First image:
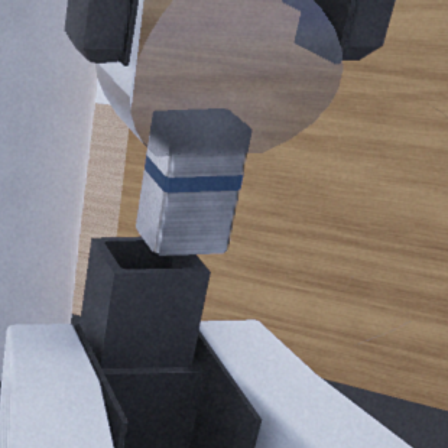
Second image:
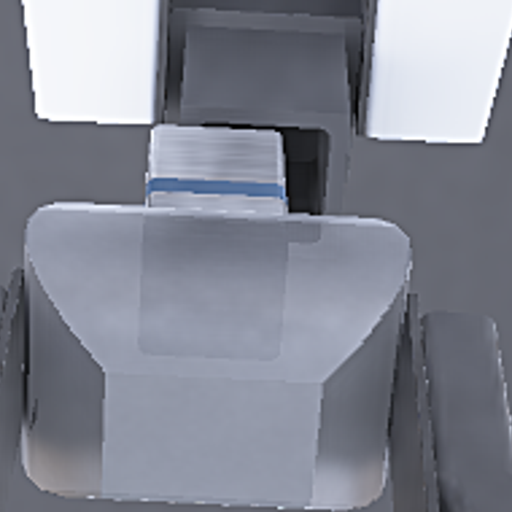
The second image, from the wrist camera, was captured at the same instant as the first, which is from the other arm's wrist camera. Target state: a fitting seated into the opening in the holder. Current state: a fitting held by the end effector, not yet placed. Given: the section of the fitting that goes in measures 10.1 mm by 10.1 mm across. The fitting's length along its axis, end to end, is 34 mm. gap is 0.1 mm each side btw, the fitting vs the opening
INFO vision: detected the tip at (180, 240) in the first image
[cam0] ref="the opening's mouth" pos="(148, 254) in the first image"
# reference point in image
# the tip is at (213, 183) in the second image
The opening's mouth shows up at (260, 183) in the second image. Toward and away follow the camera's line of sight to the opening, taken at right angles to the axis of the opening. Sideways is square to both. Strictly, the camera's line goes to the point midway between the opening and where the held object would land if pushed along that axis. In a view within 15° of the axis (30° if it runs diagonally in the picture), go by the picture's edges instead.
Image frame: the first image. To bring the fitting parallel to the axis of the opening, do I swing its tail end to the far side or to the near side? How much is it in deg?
Far side, 1°
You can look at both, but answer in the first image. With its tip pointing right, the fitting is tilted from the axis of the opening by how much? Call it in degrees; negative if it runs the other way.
1
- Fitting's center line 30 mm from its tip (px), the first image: (220, 11)
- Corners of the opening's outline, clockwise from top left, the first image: (103, 240), (174, 239), (197, 268), (121, 269)
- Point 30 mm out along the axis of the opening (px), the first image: (186, 30)
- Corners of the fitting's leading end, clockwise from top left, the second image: (154, 124), (280, 131), (271, 240), (149, 233)
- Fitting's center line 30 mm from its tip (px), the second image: (210, 407)
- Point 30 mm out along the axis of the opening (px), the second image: (259, 407)
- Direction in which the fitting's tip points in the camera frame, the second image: [0.02, -0.47, 0.88]
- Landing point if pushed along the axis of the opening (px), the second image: (214, 168)
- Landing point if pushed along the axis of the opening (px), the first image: (177, 256)
